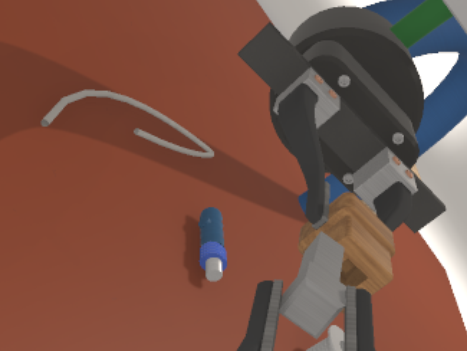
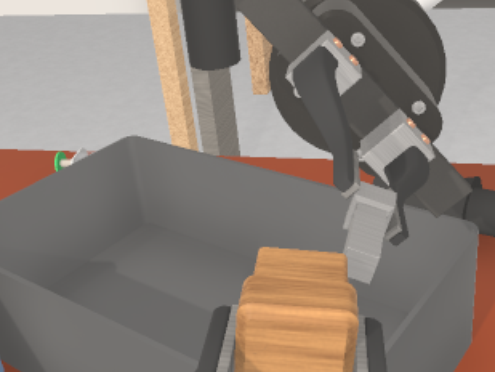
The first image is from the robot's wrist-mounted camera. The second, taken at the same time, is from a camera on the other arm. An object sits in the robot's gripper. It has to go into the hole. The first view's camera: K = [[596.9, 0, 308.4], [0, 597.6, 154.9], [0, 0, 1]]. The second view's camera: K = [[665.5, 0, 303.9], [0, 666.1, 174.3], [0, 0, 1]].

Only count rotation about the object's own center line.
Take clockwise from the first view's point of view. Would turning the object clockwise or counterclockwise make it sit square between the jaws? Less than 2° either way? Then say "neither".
Counterclockwise
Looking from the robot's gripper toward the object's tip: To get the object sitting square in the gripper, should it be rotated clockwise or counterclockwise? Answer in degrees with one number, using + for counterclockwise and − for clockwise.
32
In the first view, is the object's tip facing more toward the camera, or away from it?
Away
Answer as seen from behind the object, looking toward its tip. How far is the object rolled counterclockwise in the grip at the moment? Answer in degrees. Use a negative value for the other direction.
-32
